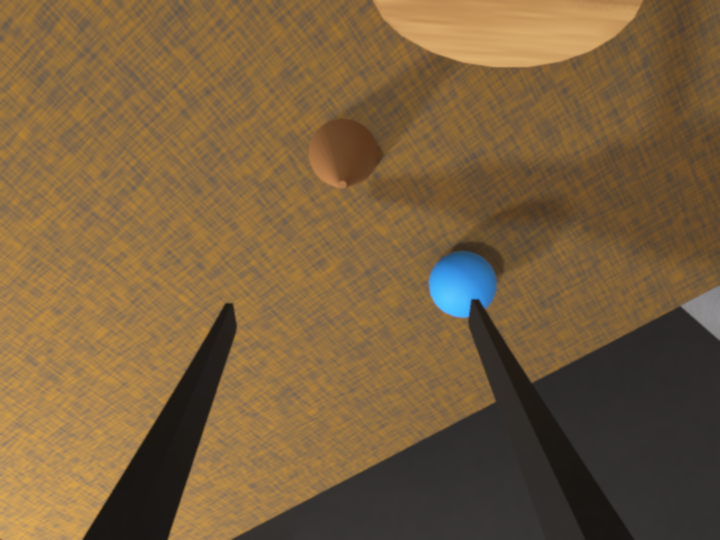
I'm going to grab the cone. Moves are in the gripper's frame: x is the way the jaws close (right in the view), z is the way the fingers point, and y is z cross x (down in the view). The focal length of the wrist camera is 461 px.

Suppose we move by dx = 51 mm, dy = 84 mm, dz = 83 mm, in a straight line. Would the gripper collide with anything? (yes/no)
no
